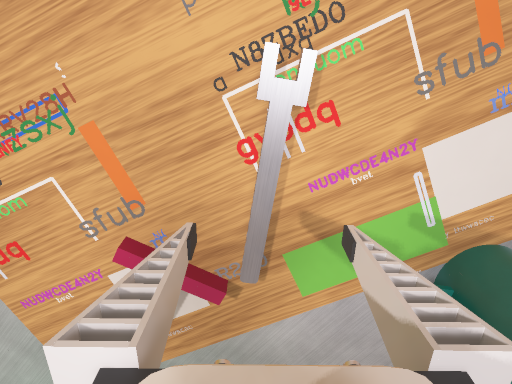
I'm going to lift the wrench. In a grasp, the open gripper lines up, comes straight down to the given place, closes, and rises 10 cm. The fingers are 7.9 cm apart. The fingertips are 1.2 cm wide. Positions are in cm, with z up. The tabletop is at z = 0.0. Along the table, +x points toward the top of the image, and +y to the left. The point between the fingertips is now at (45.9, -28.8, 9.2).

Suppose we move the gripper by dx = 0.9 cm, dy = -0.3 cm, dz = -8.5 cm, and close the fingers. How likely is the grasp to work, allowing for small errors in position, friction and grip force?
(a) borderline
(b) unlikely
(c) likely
a

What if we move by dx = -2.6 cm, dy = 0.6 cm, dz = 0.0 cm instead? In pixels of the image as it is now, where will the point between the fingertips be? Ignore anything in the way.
(258, 273)

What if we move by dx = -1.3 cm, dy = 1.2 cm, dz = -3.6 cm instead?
(249, 222)
